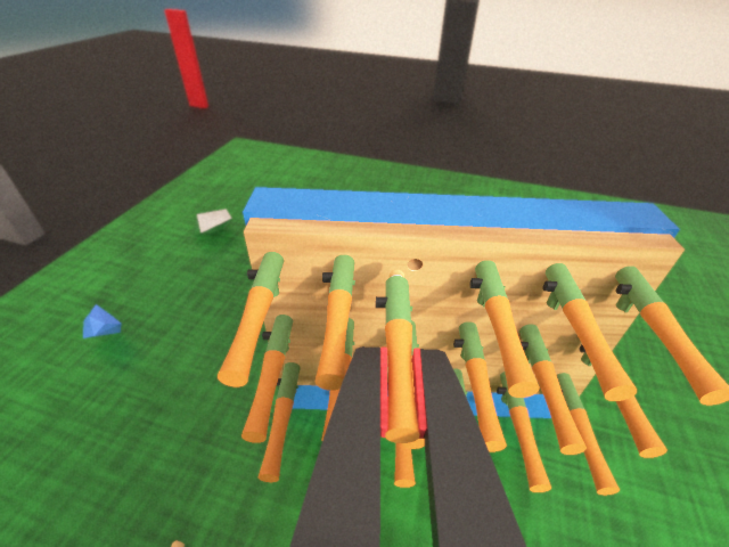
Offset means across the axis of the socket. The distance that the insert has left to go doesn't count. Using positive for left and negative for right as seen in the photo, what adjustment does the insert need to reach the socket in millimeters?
-6.8 mm
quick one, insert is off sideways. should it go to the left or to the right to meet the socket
to the right
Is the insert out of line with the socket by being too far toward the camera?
Yes
